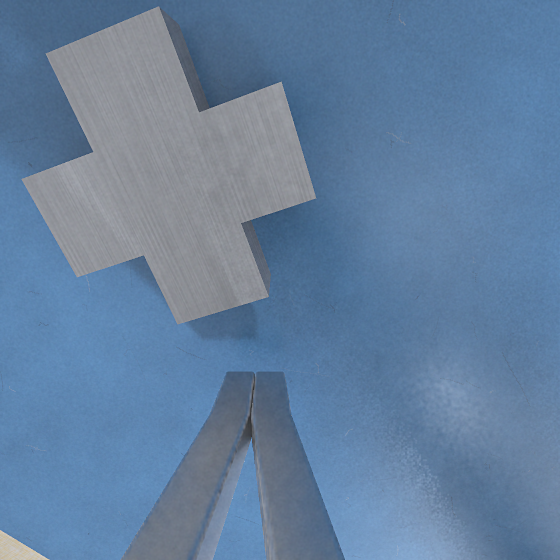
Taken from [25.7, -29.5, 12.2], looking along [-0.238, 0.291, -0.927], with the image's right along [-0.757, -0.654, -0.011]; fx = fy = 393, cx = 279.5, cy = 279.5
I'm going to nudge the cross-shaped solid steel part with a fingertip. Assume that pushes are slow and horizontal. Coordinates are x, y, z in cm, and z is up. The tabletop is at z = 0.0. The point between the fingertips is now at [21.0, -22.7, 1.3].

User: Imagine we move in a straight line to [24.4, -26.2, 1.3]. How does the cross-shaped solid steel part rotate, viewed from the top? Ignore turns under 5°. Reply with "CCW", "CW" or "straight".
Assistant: CCW
